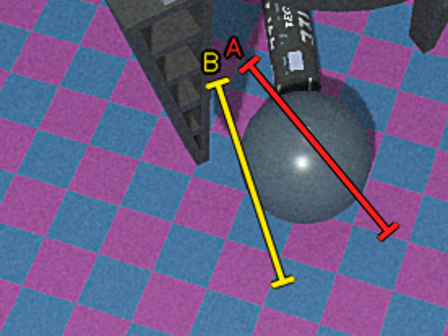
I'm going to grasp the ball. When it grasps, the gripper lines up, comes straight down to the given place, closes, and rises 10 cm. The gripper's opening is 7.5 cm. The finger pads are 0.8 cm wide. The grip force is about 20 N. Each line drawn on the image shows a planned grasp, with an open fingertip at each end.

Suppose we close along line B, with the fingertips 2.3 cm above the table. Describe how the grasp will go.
It slips out as the fingers close.
